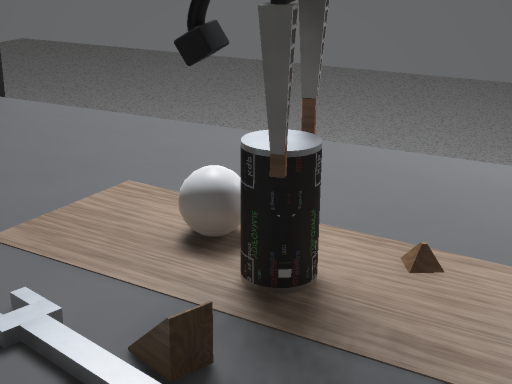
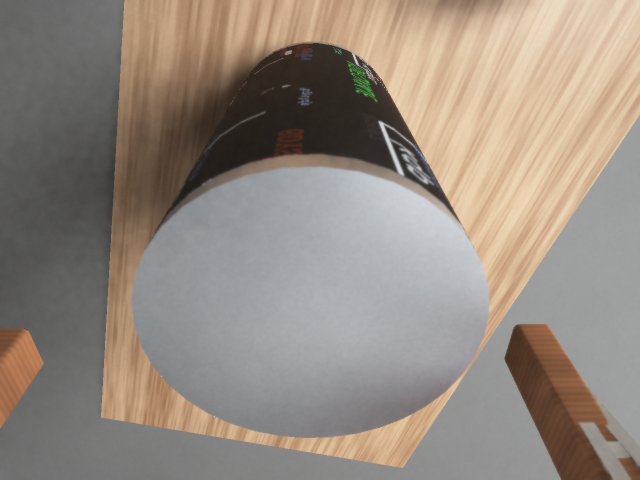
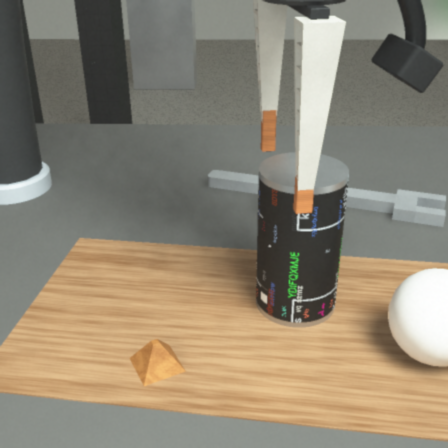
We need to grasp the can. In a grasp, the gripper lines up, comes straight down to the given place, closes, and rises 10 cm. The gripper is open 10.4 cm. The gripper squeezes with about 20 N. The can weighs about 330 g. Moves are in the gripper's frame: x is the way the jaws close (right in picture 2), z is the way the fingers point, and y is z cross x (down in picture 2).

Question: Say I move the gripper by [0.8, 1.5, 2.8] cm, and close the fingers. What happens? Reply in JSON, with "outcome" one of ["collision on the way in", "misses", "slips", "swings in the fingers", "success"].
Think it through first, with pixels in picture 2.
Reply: Open fingertips: [134, 313] and [489, 310]
Their height above the table: 8.4 cm
Way in: clear.
The fingers overlap it by 3.8 cm from their tips.
They meet a corner or a slope.
That's too steep for friction to hold.
Answer: {"outcome": "slips"}

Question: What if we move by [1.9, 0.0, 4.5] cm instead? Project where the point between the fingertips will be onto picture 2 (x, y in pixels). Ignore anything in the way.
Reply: [348, 237]

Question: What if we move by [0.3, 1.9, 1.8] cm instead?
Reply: [294, 348]

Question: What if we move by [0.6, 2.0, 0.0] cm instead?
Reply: [304, 403]

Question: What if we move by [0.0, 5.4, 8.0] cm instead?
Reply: [295, 300]
